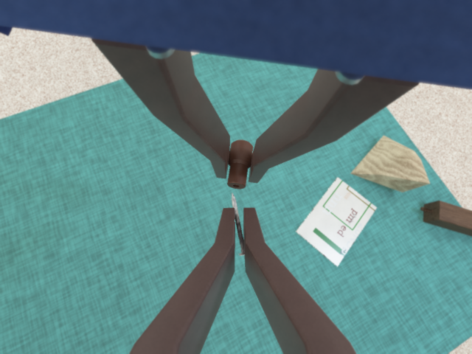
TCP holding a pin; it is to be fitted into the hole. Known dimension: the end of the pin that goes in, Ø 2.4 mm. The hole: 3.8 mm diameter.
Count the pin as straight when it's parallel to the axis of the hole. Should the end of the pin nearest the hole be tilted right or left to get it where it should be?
right
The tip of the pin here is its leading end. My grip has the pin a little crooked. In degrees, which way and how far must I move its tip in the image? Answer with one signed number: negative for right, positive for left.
-18°
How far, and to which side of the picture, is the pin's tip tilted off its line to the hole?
18° to the left
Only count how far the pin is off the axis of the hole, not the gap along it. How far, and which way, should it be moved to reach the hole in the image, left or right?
1.7 mm right
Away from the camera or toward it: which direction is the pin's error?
Toward the camera.
